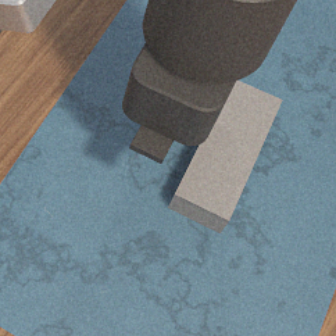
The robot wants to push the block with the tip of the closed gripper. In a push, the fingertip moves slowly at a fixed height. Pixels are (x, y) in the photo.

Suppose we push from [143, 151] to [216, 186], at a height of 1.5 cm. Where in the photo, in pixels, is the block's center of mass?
[226, 152]

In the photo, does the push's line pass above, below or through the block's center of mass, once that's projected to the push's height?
Below it

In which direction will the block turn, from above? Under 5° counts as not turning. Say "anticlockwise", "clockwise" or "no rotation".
anticlockwise
